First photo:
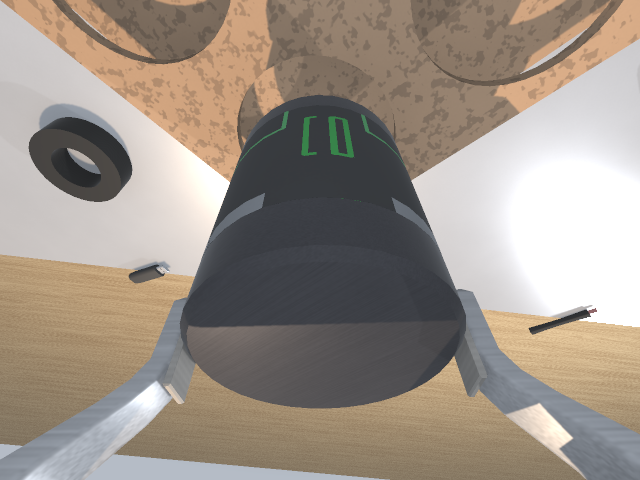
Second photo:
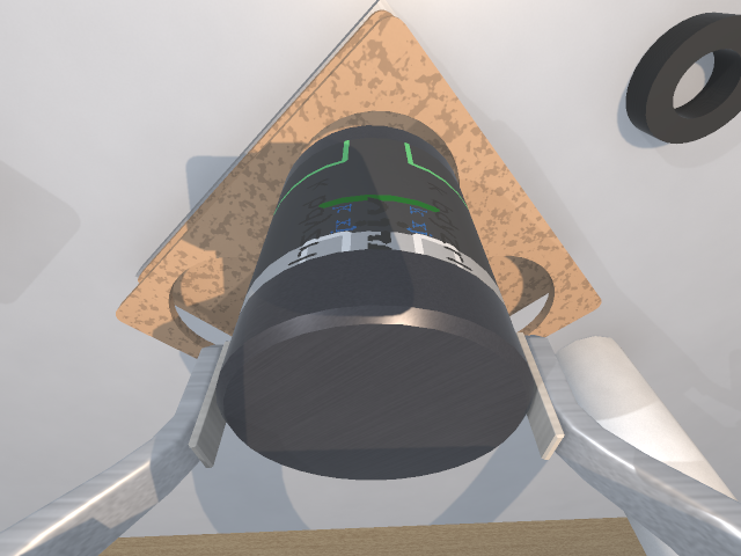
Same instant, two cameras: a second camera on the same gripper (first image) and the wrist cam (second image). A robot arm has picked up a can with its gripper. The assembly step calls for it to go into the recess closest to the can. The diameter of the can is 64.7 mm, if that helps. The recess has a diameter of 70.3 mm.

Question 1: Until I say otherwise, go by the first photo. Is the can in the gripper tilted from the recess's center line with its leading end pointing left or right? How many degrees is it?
left, 3°
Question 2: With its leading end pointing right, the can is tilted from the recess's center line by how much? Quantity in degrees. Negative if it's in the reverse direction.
-3
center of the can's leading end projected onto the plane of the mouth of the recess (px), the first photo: [322, 151]
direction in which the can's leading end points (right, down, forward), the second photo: [-0.01, -0.66, 0.75]
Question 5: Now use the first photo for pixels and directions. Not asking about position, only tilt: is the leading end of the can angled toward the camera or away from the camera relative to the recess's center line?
away
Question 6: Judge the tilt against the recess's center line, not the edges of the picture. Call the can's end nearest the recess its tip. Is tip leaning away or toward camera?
away
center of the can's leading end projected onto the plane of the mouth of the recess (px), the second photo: [367, 190]
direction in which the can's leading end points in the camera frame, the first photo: [-0.01, -0.66, 0.75]
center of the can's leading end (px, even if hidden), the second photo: [371, 212]
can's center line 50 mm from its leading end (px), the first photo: [321, 258]
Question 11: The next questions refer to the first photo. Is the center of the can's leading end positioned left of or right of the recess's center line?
right
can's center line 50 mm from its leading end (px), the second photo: [373, 311]
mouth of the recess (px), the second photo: [375, 200]
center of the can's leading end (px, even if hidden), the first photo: [320, 174]
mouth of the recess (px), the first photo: [315, 142]
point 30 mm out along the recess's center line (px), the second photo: [382, 239]
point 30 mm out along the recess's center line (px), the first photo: [310, 180]
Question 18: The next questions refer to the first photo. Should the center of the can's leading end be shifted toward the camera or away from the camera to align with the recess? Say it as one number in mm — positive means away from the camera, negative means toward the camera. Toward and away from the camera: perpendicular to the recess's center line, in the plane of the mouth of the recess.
-4
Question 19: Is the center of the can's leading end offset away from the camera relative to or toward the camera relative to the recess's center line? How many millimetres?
away, 4 mm
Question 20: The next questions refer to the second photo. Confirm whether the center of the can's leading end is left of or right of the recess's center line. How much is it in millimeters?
left, 2 mm
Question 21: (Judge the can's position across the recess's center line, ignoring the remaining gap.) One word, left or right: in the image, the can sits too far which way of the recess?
left
